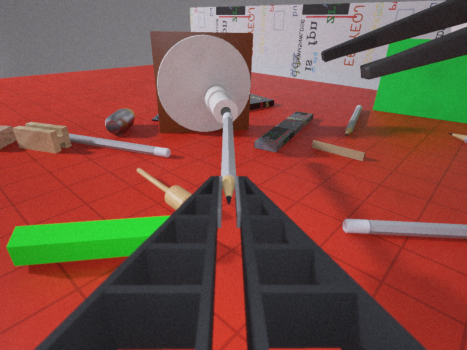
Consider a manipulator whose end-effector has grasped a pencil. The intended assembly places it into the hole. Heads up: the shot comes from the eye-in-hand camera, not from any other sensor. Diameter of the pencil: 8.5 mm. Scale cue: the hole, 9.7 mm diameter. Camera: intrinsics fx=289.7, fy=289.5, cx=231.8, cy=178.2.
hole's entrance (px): x=225, y=111
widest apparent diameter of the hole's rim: 11 px
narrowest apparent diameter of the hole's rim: 10 px
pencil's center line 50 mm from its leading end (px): x=228, y=134
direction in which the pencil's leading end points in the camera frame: [-0.02, -0.45, 0.90]
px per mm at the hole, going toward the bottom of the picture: 1.1
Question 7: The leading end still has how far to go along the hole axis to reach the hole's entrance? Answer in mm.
Can't tell exactly at this size: probably 0 to 18 mm. A closer look would help.
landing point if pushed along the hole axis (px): x=225, y=112
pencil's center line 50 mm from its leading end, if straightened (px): x=239, y=136
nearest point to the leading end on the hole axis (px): x=228, y=116
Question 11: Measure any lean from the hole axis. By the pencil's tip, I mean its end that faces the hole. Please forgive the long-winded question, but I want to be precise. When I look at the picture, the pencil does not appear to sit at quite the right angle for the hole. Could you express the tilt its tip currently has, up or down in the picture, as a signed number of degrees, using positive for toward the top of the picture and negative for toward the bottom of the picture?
-2°
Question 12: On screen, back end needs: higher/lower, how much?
Lower, 2°
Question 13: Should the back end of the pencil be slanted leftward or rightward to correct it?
It should be slanted rightward.
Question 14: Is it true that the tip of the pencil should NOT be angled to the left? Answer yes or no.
no
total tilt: 10 degrees
